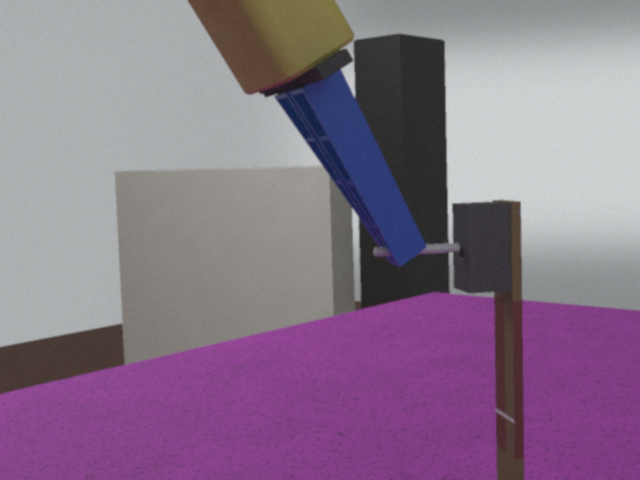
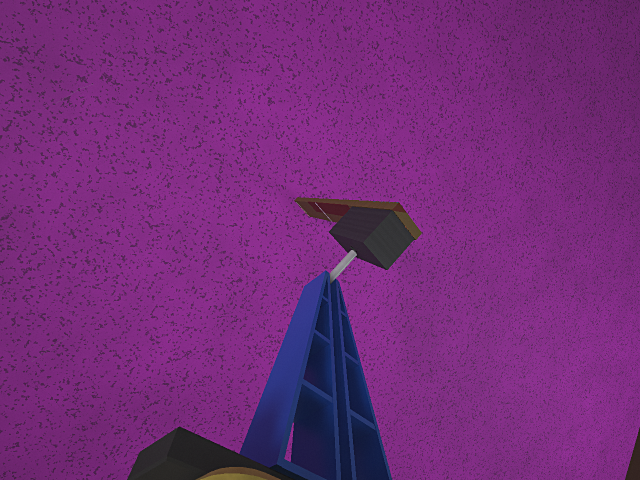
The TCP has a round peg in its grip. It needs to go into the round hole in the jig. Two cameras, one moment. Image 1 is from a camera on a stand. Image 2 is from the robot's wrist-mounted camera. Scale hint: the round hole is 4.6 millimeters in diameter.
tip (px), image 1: [459, 247]
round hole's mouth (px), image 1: [461, 253]
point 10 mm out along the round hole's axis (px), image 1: [441, 254]
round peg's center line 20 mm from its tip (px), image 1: [418, 249]
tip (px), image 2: [354, 251]
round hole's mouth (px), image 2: [353, 249]
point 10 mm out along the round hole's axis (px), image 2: [341, 262]
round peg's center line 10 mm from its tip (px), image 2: [342, 265]
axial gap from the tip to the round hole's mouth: 1 mm
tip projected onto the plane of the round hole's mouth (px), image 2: [356, 250]
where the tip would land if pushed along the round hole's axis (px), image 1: [461, 247]

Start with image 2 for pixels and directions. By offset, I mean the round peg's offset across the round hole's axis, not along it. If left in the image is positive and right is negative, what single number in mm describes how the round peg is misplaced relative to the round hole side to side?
-2 mm

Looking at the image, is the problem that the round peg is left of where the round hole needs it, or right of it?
It's right of it.

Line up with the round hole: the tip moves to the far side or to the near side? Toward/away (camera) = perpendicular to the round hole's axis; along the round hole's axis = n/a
far side
